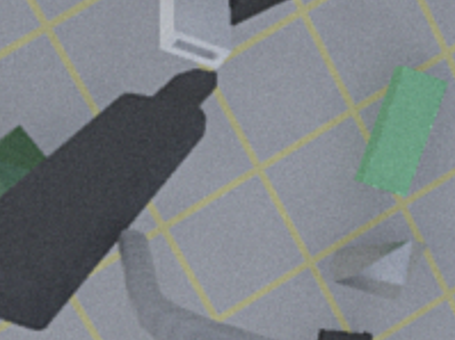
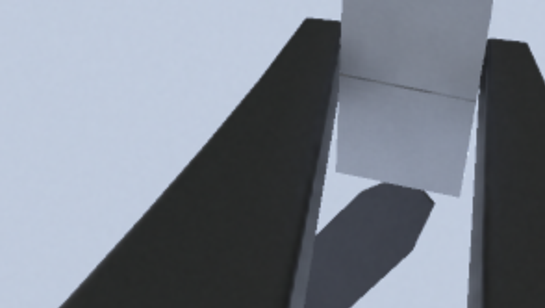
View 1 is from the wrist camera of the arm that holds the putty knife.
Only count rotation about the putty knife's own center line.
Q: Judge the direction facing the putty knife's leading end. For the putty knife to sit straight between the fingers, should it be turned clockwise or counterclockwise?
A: Clockwise

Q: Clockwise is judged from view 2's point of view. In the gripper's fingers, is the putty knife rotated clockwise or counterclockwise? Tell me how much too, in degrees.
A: Counterclockwise, 4 deg

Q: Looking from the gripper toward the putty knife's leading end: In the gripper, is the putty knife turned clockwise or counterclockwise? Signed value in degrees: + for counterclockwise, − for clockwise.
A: -4

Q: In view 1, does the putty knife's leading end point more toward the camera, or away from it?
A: Away
